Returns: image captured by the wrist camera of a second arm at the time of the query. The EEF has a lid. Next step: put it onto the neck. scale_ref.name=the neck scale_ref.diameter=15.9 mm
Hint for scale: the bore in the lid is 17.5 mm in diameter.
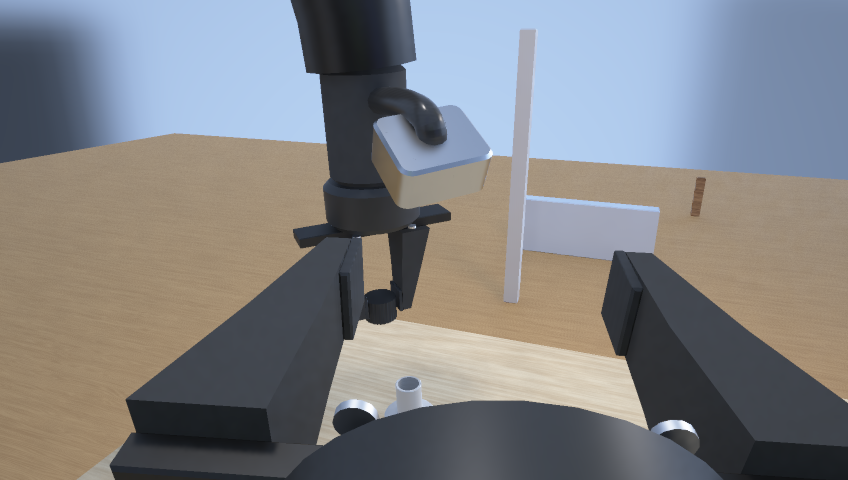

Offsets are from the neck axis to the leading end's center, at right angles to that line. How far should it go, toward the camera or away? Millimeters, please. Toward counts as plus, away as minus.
+38.5 mm

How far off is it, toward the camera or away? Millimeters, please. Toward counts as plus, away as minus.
-38.5 mm

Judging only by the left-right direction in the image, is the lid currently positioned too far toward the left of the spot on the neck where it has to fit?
Yes

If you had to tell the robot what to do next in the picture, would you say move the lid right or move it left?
I'd say move it right.

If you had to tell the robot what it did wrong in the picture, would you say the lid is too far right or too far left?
I'd say it's too far left.
